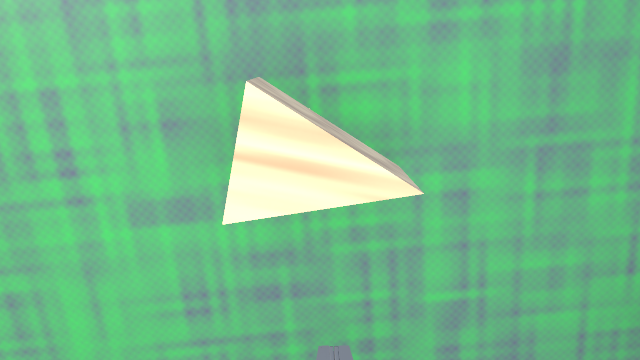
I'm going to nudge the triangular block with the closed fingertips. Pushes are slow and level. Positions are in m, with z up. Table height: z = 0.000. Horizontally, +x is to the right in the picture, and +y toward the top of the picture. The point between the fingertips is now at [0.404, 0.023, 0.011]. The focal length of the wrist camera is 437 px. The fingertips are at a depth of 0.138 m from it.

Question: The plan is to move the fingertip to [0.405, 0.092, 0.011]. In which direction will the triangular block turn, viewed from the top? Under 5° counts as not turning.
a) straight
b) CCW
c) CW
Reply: b
